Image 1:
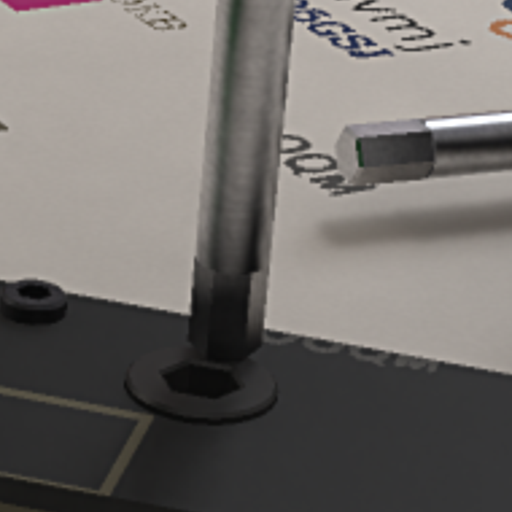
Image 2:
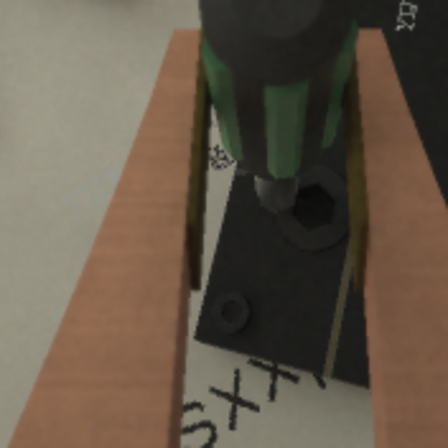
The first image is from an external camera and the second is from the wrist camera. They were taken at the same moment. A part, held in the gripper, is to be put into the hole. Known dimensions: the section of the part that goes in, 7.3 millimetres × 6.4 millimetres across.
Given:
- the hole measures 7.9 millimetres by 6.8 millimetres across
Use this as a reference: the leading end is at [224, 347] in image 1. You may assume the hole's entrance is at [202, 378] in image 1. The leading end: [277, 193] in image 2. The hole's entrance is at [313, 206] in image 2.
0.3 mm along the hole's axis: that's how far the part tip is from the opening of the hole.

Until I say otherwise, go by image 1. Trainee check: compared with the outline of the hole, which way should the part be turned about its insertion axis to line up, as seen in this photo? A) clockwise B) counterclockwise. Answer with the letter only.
A

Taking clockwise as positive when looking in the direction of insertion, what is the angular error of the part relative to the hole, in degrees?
-14°

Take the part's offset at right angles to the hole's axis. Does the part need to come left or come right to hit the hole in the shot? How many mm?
Left, 1.8 mm

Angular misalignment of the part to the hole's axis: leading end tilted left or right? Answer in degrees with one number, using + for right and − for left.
1

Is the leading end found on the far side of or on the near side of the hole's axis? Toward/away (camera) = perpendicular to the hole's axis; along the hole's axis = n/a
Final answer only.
Far side

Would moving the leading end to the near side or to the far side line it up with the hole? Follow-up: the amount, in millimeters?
6.7 mm to the near side

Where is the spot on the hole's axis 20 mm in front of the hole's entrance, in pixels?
[221, 189]

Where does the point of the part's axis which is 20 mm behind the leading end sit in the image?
[241, 164]

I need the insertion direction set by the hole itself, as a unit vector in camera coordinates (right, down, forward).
[-0.11, 0.90, 0.42]

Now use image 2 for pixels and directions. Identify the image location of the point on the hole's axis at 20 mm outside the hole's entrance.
[311, 187]

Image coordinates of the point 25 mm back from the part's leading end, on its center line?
[276, 169]

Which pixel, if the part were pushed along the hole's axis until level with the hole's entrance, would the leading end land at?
[277, 193]

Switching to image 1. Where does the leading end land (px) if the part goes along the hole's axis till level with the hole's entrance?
[224, 350]
